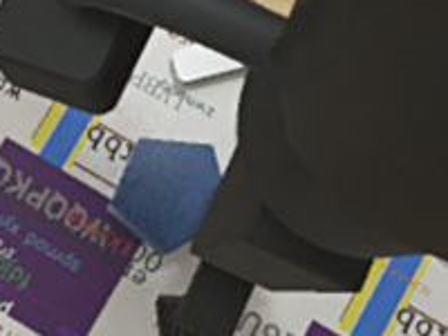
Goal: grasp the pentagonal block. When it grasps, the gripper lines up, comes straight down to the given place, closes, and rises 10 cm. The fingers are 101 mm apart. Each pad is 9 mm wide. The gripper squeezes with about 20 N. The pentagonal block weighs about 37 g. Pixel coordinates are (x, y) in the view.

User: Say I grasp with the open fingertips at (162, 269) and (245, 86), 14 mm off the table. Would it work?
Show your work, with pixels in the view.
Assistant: Way in: clear.
The fingers overlap it by 5 mm from their tips.
Width at the pads: 51 mm
Once gripped, the pads press on it about 20° from head-on.
Weight: about 37 g
Center of mass: (169, 193), 12 mm horizontally from the middle of where it's gripped
The pads can hold that.
Answer: Yes
